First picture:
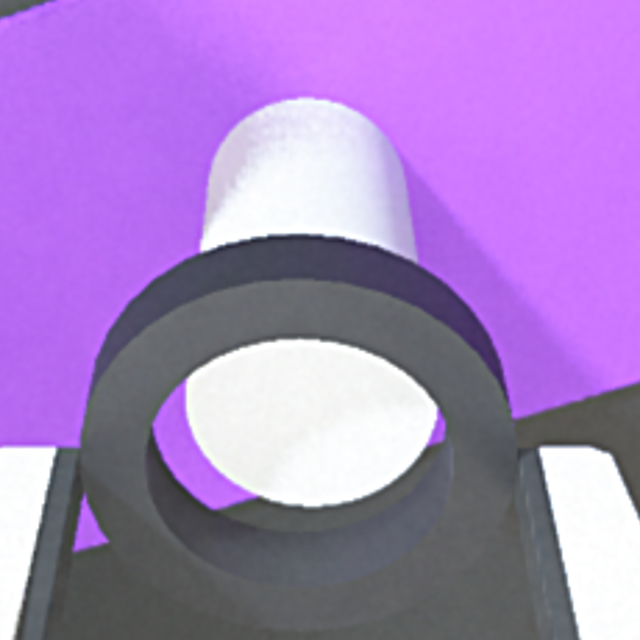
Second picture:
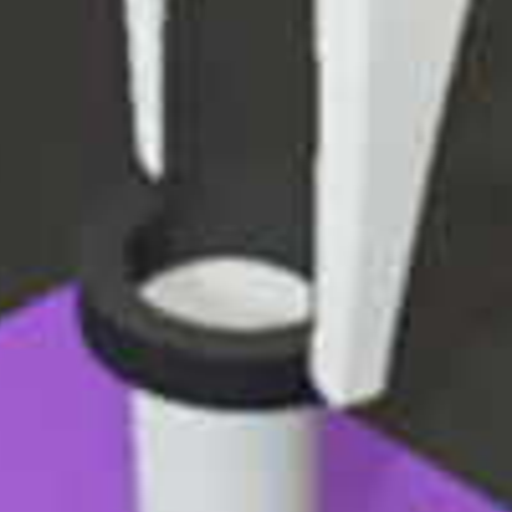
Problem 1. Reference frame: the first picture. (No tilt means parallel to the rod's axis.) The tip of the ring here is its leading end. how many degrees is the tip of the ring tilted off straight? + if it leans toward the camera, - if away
+2.5°
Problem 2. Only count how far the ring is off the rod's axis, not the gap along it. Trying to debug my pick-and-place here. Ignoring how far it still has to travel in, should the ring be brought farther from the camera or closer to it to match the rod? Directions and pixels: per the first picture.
Closer
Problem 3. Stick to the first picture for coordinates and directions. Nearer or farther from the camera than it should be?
farther
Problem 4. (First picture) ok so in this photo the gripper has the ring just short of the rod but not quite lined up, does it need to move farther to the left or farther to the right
farther to the right
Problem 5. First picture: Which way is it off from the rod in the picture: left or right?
Left
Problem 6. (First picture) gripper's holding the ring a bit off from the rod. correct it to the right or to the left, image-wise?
to the right
